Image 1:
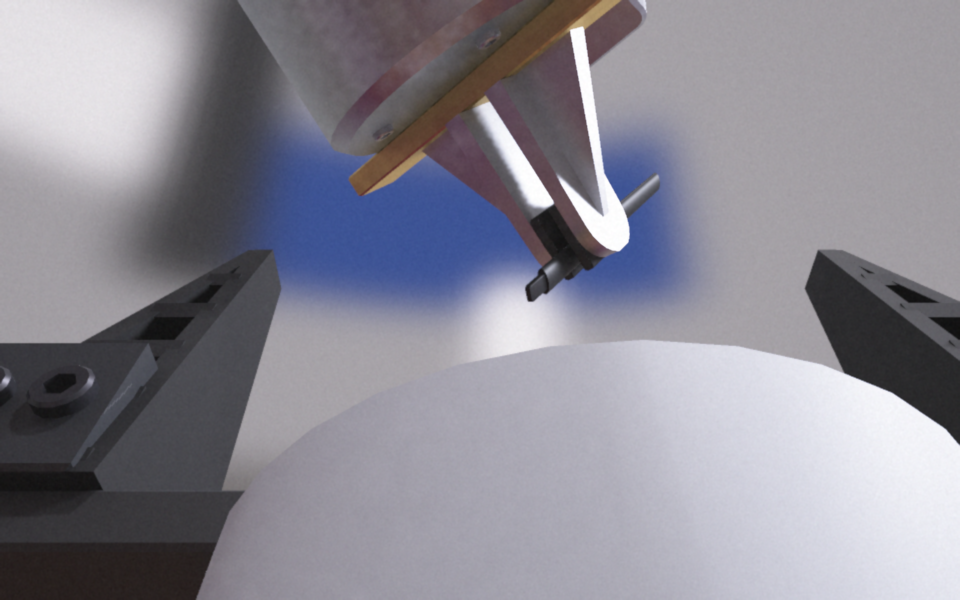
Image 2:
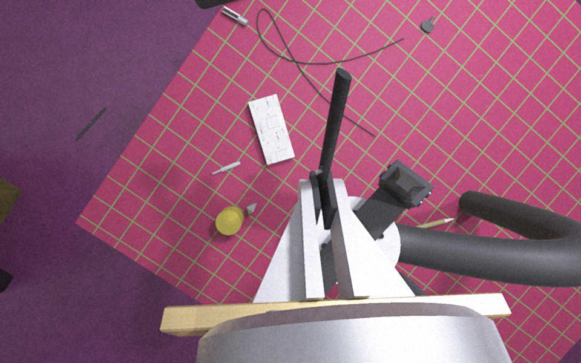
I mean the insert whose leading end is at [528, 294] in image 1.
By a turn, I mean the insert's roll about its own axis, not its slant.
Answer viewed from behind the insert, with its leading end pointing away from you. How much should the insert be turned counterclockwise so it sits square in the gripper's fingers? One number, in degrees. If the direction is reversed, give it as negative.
-25
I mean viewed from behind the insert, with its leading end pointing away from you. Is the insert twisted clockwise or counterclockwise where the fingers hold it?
Counterclockwise
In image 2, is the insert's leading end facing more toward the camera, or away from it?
Away
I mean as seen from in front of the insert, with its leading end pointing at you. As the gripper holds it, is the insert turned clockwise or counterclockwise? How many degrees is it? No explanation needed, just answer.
Clockwise, 25°
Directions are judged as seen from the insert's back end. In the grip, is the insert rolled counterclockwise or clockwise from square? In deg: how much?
Counterclockwise, 25°
